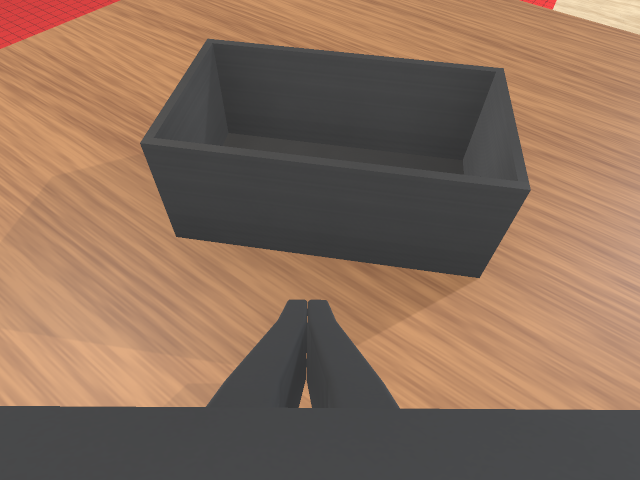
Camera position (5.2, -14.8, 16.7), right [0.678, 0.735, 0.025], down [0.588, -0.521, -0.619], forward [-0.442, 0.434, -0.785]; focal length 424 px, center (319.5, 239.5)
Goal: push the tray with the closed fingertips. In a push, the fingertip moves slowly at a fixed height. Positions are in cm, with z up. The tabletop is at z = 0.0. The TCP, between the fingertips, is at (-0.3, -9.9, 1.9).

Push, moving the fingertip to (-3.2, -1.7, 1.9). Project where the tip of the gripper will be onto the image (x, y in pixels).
(392, 186)

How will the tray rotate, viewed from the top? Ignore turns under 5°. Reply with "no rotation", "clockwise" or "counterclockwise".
counterclockwise
